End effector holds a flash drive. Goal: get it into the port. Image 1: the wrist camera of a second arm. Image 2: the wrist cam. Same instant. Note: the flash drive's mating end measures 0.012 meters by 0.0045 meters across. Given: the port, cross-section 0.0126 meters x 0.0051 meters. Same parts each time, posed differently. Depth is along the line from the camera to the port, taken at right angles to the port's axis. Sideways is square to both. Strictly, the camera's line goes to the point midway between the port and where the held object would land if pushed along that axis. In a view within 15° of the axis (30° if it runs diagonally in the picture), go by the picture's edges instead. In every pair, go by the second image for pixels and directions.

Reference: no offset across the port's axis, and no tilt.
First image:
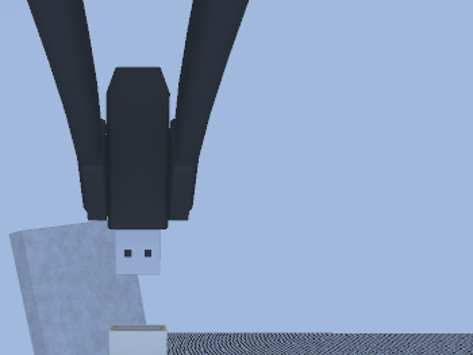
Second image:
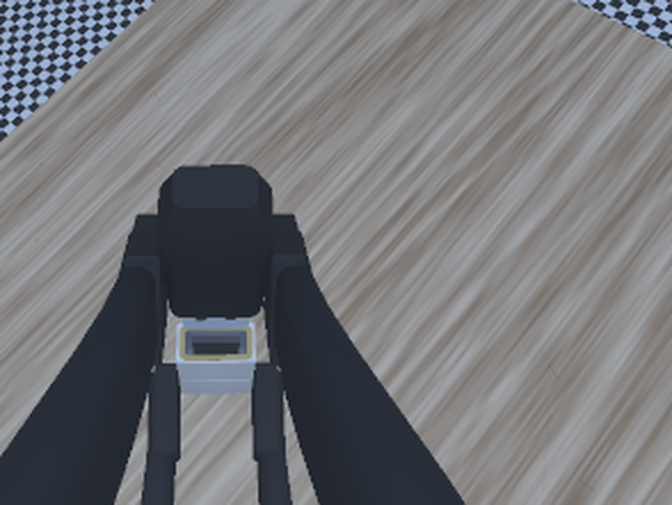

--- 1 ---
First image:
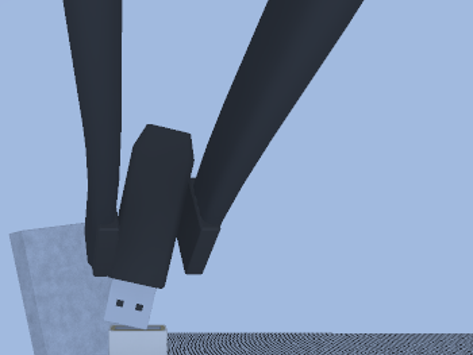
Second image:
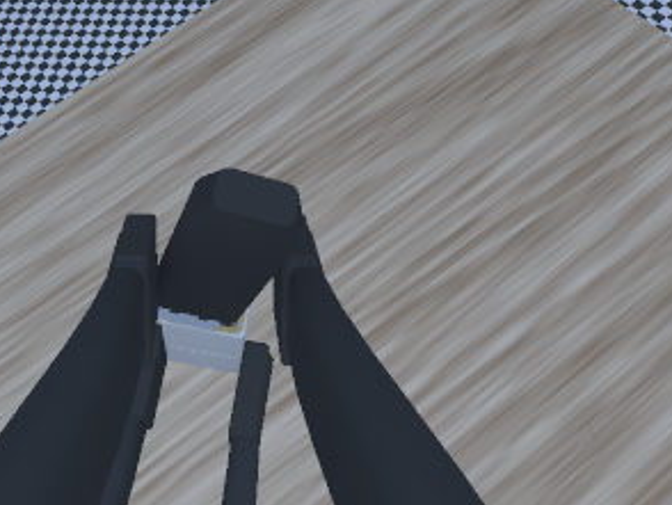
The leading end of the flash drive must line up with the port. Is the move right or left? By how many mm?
right, 4 mm
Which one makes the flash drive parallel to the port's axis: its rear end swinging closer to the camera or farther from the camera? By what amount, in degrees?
farther, 3°
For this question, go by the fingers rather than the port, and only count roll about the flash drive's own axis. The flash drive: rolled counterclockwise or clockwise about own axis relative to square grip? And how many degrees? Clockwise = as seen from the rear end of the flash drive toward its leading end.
clockwise, 11°
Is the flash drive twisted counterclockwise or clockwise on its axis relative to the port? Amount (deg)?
counterclockwise, 1°
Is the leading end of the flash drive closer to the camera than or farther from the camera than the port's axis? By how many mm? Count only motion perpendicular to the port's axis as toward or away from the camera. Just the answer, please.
closer, 1 mm

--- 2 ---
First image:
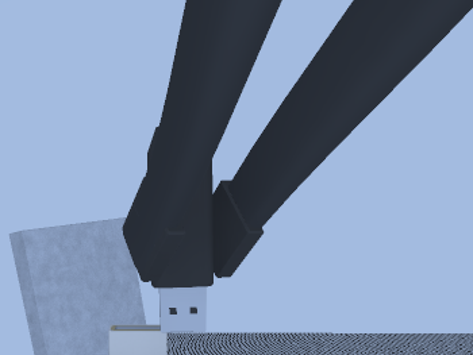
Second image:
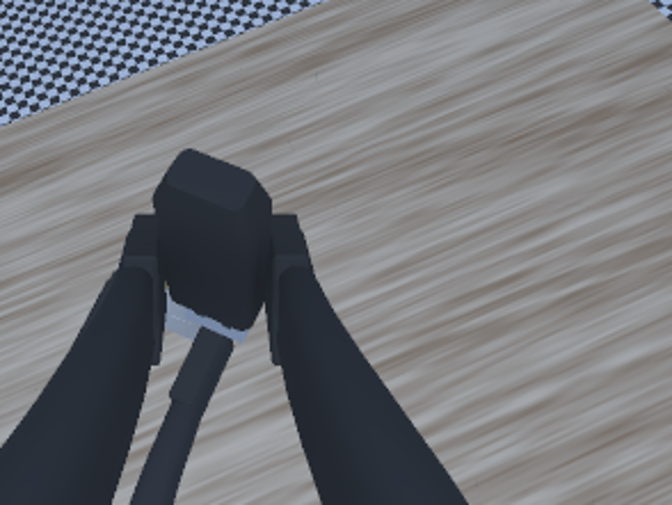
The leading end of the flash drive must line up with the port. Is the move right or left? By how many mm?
left, 8 mm
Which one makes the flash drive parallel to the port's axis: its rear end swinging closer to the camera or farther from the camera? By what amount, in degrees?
closer, 2°
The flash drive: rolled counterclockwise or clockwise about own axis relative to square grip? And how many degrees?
clockwise, 26°
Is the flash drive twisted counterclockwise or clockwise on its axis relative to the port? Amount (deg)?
clockwise, 1°
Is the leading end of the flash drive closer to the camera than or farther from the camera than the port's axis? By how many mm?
closer, 11 mm

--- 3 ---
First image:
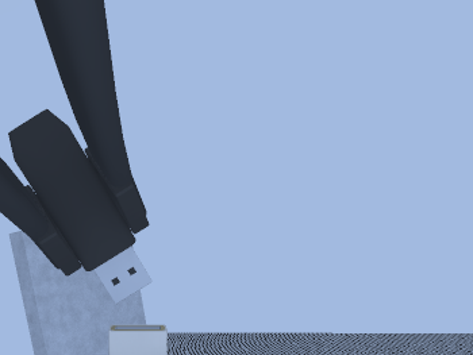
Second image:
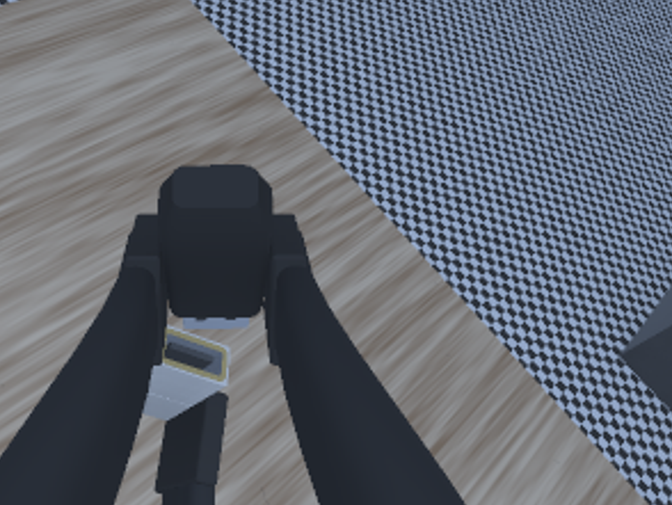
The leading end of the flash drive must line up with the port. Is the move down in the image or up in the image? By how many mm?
down, 3 mm
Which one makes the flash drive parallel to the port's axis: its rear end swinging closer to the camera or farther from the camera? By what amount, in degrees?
farther, 28°
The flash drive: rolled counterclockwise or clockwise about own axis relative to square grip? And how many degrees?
0°
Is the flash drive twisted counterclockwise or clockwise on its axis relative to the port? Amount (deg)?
counterclockwise, 7°
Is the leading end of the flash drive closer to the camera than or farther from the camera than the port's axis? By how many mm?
farther, 2 mm
